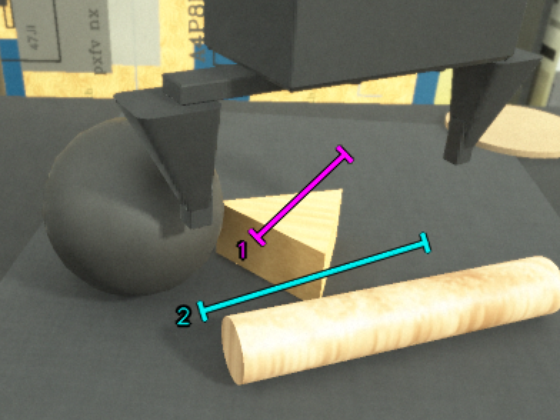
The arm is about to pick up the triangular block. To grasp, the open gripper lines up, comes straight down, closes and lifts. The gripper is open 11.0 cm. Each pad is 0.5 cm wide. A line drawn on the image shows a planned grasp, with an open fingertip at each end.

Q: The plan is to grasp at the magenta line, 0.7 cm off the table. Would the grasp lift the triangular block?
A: No.
